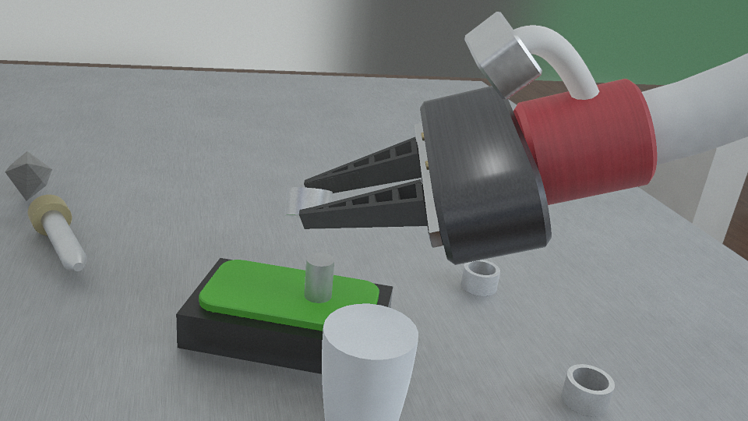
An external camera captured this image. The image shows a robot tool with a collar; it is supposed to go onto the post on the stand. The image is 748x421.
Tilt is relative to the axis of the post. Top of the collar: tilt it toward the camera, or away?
Toward
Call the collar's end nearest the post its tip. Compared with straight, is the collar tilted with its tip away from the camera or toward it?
It's tilted with its tip toward the camera.
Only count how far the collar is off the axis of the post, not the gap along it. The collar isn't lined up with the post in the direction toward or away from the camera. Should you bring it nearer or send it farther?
Nearer
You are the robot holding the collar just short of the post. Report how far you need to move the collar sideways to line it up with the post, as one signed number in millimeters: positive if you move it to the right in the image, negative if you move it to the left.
+9.1 mm
